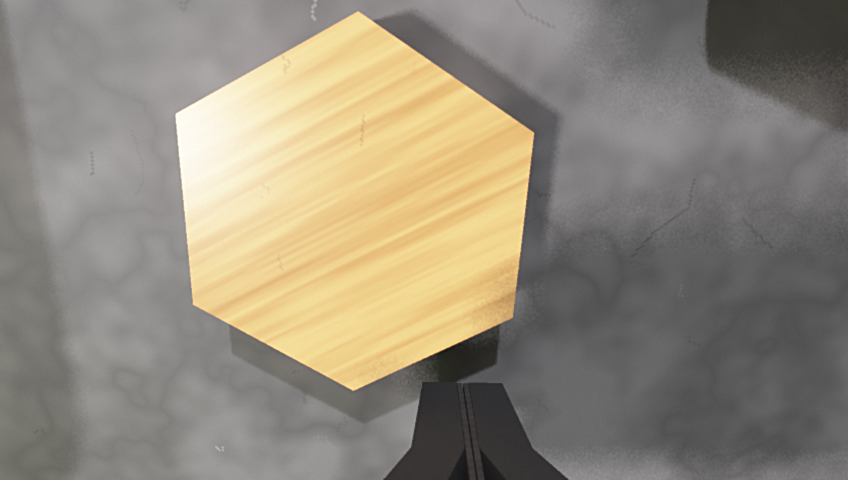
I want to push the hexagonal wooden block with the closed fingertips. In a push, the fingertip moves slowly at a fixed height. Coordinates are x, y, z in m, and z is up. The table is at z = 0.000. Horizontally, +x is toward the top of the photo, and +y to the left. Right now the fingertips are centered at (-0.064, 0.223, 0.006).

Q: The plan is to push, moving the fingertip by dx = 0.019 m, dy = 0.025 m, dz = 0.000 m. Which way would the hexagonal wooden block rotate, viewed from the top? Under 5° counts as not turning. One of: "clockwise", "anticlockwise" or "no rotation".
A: clockwise
